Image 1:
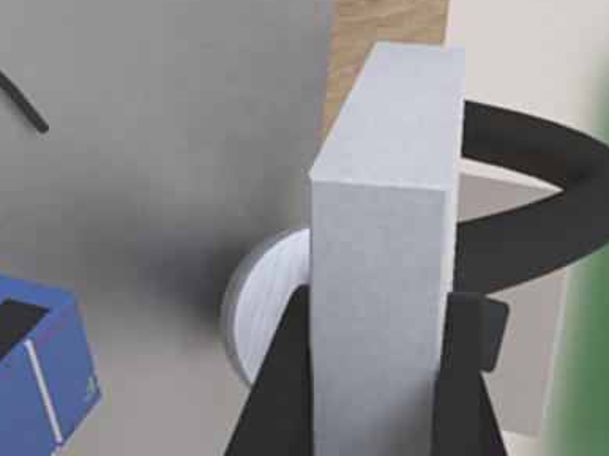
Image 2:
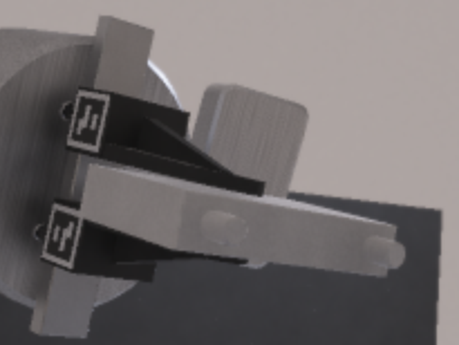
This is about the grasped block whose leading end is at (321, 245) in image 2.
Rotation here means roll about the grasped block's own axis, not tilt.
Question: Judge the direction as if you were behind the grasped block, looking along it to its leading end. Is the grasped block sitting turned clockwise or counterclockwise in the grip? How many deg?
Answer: 1° clockwise
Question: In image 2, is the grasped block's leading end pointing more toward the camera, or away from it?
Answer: Toward
